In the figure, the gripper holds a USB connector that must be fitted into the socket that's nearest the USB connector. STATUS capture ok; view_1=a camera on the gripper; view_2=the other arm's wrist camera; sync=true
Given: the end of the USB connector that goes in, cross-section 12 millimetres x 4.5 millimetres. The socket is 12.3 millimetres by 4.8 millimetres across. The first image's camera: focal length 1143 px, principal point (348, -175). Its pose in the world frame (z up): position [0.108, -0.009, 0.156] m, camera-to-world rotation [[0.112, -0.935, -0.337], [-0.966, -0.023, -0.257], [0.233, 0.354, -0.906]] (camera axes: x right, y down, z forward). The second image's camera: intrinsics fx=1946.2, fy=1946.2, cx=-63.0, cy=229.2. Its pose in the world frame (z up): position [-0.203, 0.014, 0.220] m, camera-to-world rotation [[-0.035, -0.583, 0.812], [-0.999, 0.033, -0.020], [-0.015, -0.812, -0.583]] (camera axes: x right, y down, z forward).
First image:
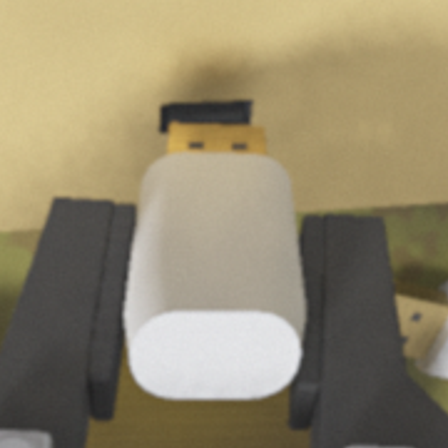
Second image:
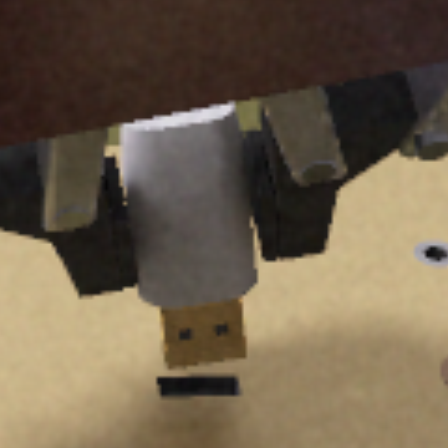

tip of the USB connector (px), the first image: (216, 140)
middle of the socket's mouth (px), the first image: (206, 116)
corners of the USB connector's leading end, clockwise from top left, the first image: (170, 122), (265, 125), (262, 157), (168, 155)
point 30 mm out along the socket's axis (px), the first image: (239, 279)
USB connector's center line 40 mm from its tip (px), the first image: (215, 350)
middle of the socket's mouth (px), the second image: (198, 386)
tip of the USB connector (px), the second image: (205, 356)
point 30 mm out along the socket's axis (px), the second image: (212, 223)
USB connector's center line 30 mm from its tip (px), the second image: (185, 179)
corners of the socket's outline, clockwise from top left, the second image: (156, 377), (236, 374), (241, 394), (160, 397)
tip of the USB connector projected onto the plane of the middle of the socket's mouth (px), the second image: (202, 384)
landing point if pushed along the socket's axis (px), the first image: (211, 114)
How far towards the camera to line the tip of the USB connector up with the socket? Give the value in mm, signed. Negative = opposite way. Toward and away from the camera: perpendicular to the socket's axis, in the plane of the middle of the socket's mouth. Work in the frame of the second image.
0.4
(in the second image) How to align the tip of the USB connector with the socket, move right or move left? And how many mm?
left, 0.6 mm
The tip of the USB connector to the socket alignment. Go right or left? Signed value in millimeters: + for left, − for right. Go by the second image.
0.6
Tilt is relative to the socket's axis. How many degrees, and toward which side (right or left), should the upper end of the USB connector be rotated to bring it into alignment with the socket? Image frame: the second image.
9° to the right
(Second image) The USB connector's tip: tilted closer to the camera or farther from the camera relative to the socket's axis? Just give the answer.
closer
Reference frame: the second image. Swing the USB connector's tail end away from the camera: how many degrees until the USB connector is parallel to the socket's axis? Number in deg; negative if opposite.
-6
